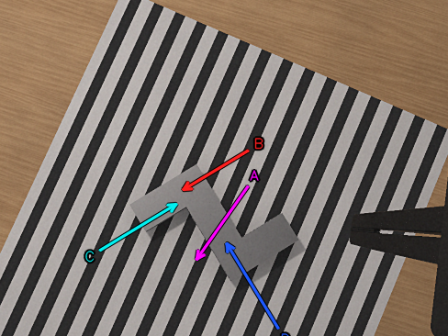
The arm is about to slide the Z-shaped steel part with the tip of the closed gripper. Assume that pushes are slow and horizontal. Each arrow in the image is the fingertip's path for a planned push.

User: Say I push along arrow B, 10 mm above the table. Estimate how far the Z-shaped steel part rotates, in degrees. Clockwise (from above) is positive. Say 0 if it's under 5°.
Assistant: -22
